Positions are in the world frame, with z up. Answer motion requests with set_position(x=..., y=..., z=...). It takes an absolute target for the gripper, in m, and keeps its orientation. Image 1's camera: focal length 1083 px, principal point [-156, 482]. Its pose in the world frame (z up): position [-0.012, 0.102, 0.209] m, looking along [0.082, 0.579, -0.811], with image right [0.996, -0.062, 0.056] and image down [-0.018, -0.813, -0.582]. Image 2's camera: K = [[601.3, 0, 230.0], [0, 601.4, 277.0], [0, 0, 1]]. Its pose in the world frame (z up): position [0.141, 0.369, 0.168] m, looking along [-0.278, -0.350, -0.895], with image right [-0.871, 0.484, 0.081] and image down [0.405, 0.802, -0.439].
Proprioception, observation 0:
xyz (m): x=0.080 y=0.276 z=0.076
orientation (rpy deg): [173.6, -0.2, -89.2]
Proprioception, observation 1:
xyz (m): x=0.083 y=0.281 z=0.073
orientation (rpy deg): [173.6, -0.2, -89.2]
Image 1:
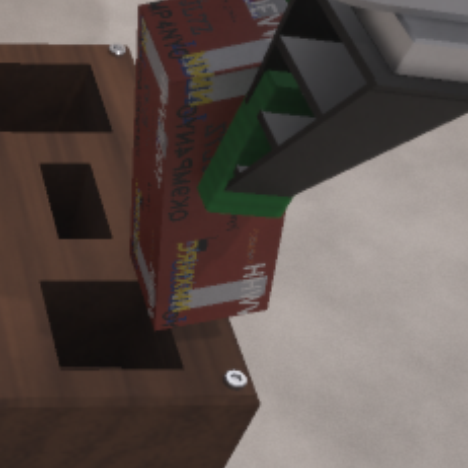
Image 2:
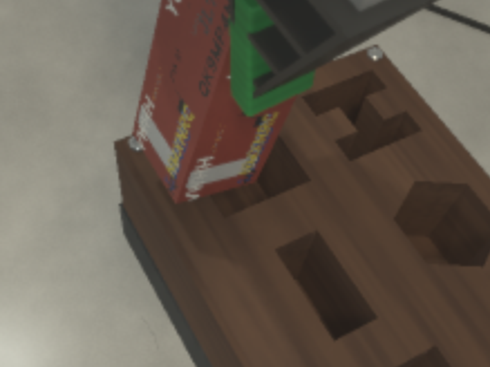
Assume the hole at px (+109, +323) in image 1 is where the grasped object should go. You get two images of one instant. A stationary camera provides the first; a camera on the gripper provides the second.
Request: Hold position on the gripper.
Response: set_position(x=0.083, y=0.281, z=0.073)
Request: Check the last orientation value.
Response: [173.6, -0.2, -89.2]
